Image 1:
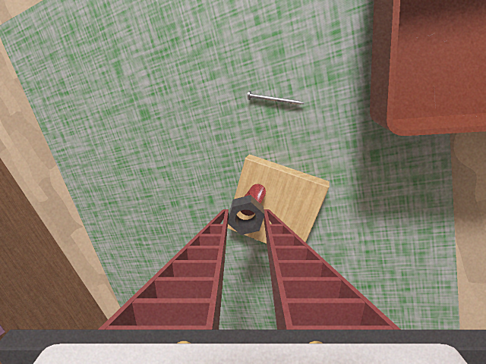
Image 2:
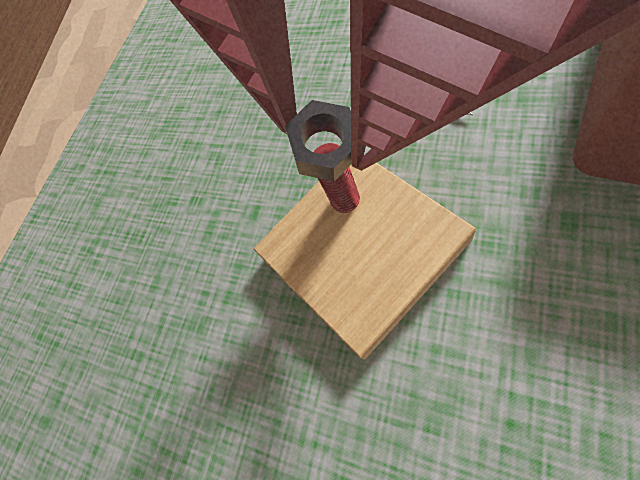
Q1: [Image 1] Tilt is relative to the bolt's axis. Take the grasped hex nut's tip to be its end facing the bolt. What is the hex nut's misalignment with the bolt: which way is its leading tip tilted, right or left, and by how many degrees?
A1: Left, 16.1 degrees
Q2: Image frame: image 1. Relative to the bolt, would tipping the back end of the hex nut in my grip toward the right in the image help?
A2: No
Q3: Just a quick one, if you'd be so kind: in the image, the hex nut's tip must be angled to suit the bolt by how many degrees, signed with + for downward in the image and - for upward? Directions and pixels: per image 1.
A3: +2.9°
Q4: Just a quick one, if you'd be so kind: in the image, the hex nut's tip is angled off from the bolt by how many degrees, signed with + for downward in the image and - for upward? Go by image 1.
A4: -2.9°
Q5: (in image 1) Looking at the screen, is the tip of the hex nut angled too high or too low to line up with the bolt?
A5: Too high
